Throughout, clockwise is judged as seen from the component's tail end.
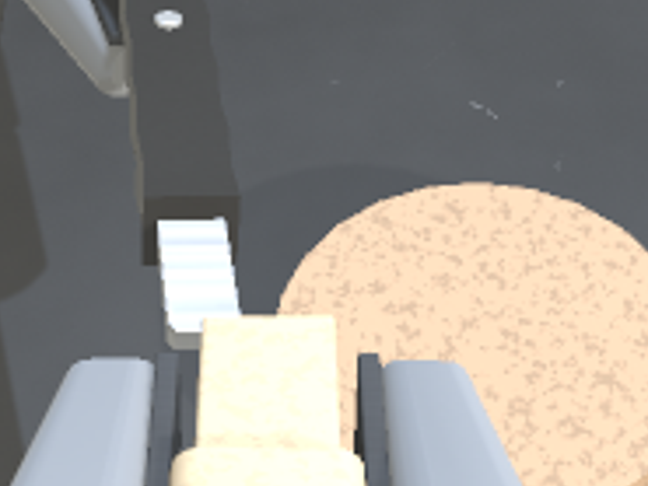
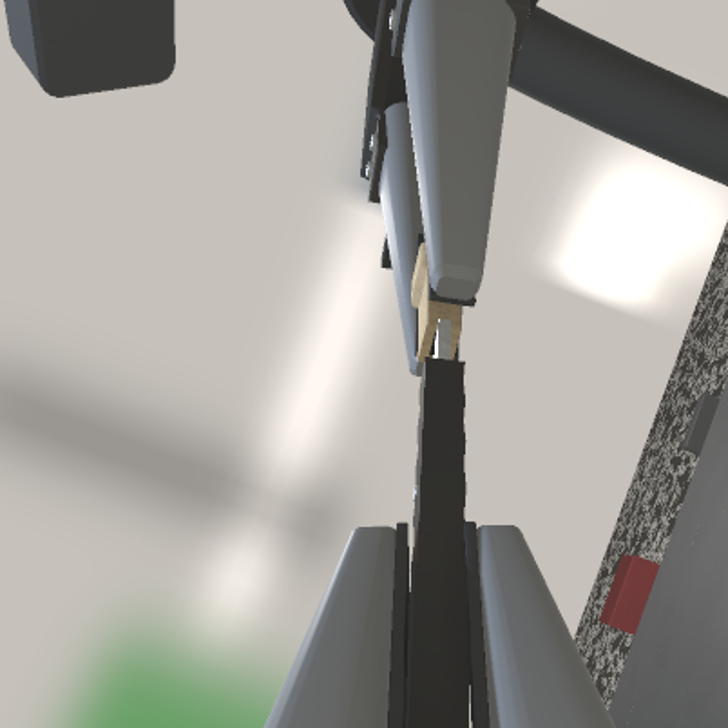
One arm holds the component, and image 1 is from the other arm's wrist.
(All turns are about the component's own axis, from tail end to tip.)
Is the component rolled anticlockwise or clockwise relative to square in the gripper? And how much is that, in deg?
clockwise, 9°
